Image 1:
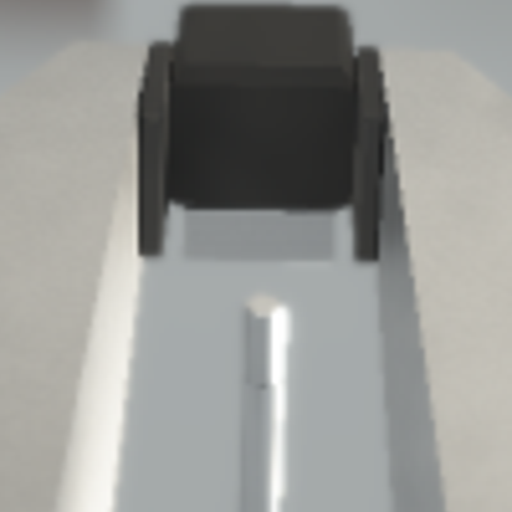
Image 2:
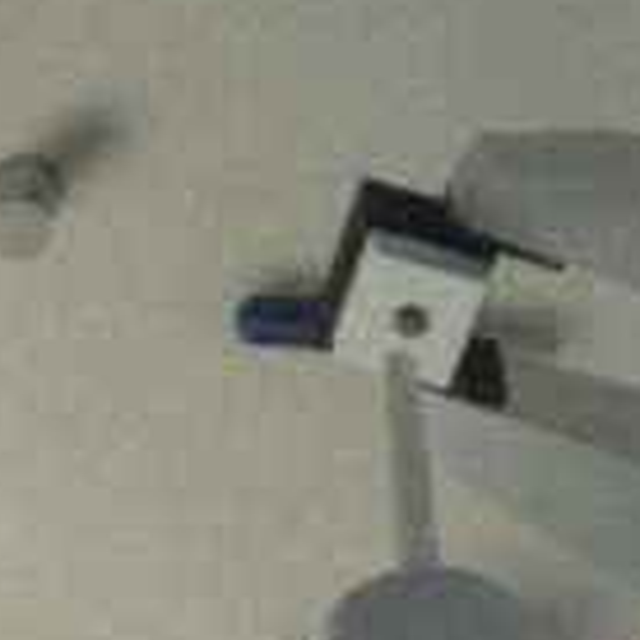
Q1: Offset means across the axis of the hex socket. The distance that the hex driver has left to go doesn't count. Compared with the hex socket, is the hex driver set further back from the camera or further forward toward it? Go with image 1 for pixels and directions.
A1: Further back
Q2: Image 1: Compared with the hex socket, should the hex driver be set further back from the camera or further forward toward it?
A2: Further forward
